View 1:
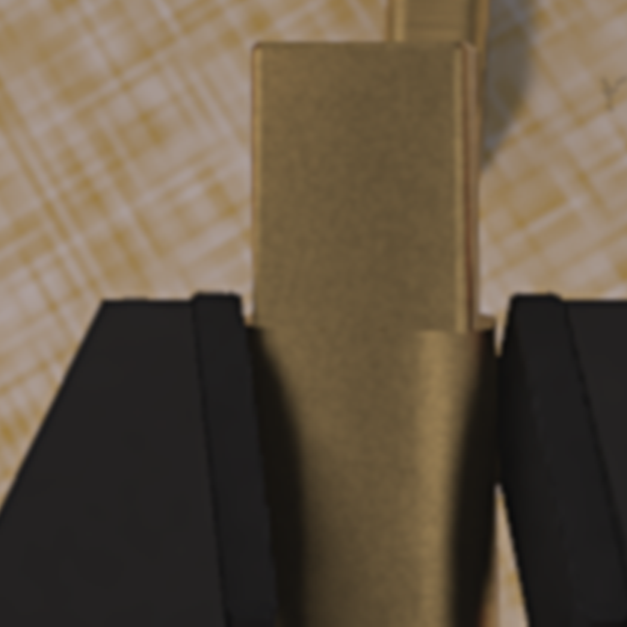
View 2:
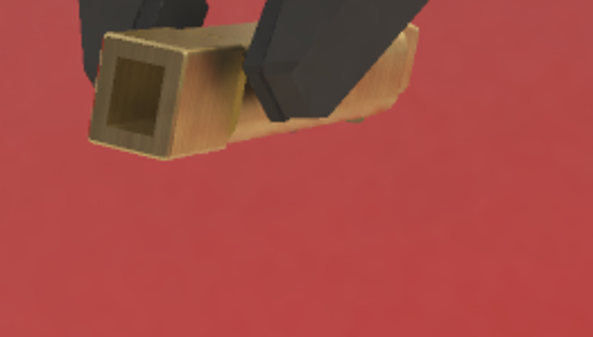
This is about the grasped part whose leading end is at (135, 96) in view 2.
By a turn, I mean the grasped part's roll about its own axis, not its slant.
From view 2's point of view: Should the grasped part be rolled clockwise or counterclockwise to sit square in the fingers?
counterclockwise

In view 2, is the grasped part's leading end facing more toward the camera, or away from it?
toward

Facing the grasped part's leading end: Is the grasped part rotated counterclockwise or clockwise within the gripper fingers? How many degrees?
clockwise, 13°

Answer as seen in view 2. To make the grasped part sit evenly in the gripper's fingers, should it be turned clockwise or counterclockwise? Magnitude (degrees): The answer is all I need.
counterclockwise, 13°
